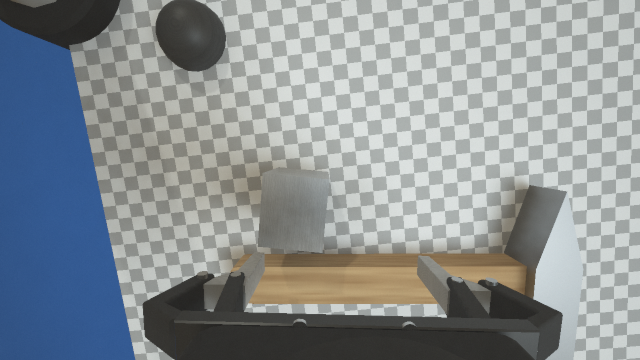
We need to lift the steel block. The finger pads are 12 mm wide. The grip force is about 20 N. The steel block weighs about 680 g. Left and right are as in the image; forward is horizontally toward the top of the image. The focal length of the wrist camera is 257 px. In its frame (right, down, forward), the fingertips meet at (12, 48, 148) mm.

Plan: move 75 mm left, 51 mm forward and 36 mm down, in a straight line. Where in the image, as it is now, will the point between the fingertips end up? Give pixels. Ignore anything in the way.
(231, 170)

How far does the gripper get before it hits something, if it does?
About 68 mm
